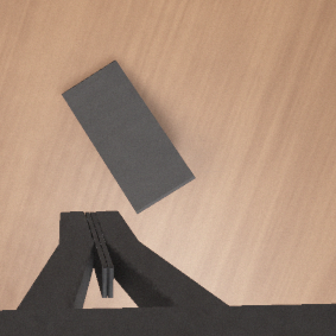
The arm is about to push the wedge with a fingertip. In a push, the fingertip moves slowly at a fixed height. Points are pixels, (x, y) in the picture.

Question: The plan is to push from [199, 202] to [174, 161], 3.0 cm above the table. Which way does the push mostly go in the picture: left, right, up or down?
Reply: up

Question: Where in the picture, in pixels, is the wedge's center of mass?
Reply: [133, 146]

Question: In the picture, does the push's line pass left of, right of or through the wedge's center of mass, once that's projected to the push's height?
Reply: Right of it

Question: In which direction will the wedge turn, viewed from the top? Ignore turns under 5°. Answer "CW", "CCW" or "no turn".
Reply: CCW
